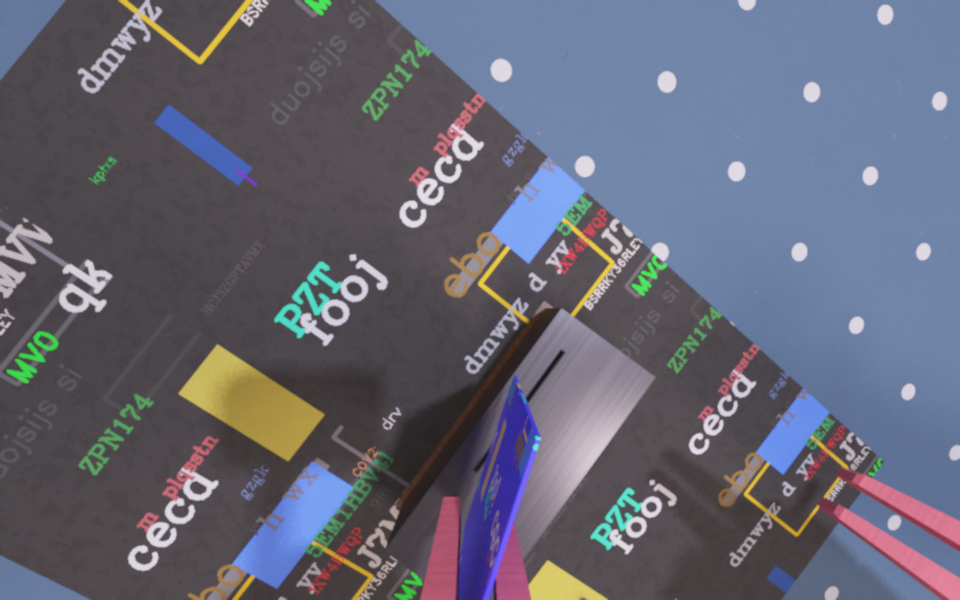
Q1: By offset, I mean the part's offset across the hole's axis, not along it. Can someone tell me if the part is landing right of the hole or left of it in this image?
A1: It's landing left of it.
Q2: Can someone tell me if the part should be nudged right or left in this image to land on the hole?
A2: It should be nudged right.
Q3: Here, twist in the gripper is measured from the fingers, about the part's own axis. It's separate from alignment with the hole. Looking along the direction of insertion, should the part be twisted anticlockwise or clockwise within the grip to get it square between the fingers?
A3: anticlockwise
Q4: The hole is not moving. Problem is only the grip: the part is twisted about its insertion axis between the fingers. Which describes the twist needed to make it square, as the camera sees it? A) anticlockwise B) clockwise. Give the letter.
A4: A
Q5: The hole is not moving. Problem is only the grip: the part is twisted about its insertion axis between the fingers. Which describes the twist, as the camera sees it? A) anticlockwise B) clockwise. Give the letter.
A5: B
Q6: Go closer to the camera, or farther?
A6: Closer.
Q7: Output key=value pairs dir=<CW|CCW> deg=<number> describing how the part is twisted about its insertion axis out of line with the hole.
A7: dir=CCW deg=18
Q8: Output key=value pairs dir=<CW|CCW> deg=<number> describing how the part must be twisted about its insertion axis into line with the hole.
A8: dir=CW deg=18
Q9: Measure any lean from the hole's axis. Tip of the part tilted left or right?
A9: Right
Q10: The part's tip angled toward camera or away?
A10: away
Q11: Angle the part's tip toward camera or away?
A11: toward
